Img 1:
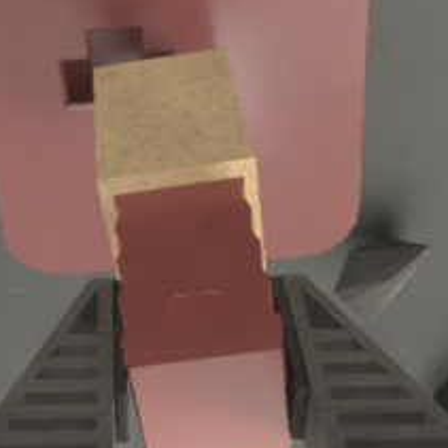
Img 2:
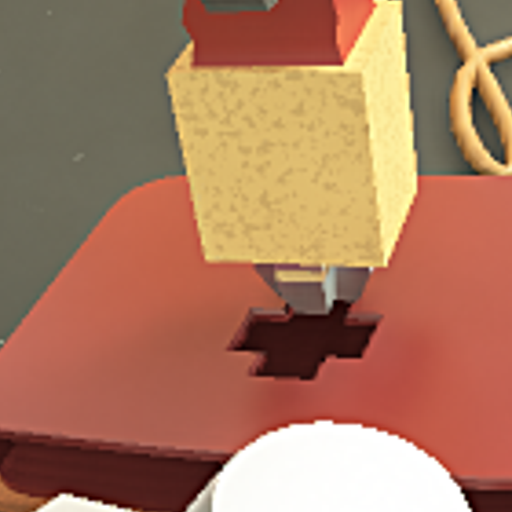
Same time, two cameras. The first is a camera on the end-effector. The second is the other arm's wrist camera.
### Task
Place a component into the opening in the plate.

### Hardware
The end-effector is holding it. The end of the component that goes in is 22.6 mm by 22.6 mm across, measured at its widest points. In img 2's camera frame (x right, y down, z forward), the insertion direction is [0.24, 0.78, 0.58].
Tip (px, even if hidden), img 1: (162, 87)
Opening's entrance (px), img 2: (304, 332)

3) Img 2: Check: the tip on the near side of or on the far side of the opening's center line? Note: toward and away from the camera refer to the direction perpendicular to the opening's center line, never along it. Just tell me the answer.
Far side

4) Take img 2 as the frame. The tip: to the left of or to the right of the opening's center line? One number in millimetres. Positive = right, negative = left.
5.2

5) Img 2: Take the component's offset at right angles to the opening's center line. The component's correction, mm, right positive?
-5.2 mm
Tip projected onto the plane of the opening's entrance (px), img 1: (162, 81)

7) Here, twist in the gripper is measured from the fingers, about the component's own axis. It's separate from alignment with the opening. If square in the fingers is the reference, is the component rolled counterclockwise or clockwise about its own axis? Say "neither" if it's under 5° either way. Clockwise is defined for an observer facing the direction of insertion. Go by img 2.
Counterclockwise
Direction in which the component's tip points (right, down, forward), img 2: [0.18, 0.79, 0.59]
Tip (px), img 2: (322, 290)
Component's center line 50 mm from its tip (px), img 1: (185, 233)
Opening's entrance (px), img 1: (120, 81)

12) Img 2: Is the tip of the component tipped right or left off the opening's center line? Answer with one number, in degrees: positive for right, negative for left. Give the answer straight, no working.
-3

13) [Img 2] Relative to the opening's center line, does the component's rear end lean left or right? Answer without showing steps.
Right
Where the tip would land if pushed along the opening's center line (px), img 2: (325, 302)

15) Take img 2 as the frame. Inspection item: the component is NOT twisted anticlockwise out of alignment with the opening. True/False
False

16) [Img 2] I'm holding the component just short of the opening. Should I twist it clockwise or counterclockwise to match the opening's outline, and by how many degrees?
Clockwise, 4 degrees.
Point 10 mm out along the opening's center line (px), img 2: (294, 289)
